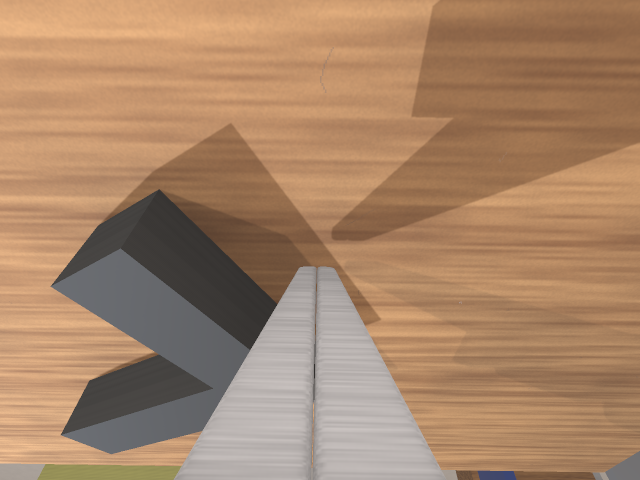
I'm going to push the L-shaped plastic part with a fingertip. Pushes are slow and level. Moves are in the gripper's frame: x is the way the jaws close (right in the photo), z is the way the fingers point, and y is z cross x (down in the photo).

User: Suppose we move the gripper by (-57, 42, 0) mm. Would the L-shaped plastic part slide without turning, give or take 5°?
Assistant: No.
